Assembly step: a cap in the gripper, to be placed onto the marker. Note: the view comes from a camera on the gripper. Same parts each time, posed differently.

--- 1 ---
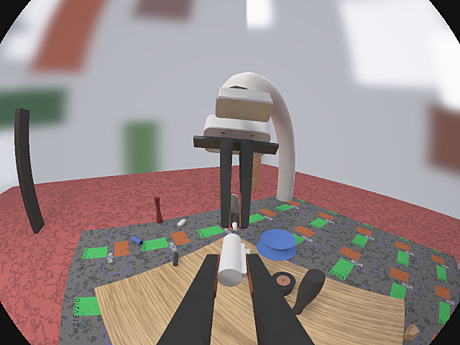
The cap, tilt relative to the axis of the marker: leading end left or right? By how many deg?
2 degrees right
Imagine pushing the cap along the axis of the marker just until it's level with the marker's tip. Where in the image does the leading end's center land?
[232, 231]
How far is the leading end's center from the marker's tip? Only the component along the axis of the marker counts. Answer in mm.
17.2 mm

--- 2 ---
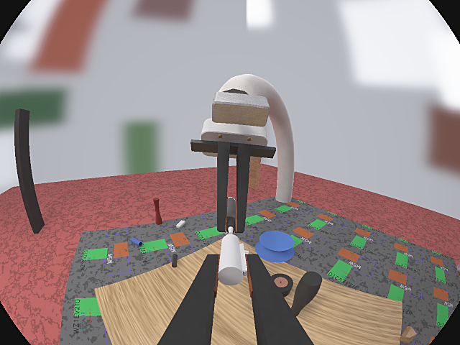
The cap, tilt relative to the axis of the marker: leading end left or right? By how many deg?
0 degrees
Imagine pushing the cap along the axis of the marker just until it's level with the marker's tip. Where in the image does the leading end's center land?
[230, 232]
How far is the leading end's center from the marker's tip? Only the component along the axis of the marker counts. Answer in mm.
18.4 mm

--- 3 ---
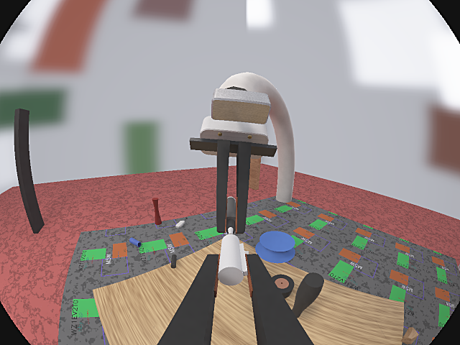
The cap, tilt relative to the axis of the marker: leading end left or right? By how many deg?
0 degrees
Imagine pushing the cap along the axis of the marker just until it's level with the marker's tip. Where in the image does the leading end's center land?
[230, 234]
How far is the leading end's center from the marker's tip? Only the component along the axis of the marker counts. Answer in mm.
13.3 mm

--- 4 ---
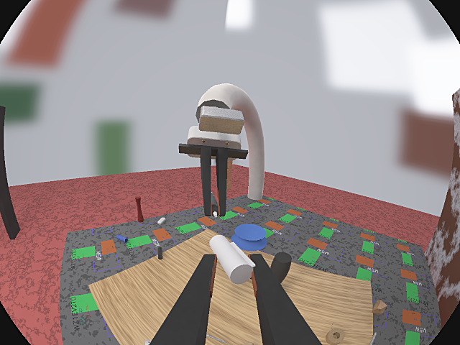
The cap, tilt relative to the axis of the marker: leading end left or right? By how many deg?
11 degrees left
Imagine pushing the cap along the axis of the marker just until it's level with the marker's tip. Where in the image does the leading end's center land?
[212, 216]
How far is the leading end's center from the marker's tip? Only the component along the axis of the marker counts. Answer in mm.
Hard to tell at this size: about 49 to 68 mm. A closer look would help.

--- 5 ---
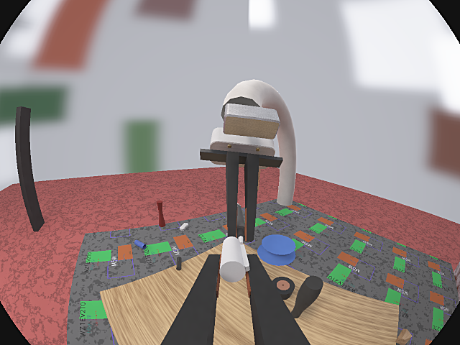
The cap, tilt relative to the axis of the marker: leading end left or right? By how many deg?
1 degree left
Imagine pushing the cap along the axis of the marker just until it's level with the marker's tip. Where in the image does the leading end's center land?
[231, 232]
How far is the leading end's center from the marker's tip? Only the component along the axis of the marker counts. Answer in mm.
23.0 mm

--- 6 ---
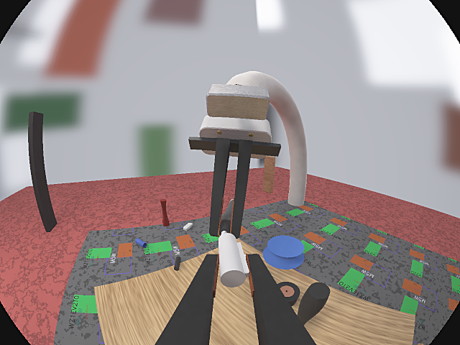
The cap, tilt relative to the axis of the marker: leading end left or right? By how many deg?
12 degrees left
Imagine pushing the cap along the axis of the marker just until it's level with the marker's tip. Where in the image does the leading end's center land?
[227, 239]
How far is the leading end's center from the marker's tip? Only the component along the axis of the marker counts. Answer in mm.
2.1 mm

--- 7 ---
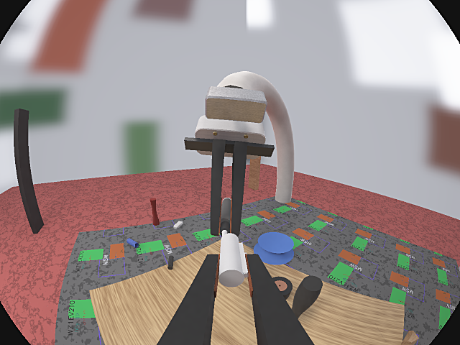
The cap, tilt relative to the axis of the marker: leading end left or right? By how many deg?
2 degrees left
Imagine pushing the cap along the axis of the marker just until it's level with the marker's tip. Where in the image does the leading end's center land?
[229, 236]
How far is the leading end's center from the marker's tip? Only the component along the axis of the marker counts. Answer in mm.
8.1 mm

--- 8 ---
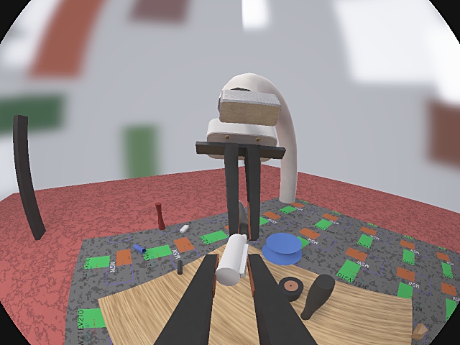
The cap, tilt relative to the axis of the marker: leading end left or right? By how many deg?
9 degrees right
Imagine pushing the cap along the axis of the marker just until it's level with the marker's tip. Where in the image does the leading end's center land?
[237, 237]
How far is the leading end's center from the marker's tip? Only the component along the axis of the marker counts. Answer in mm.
6.7 mm
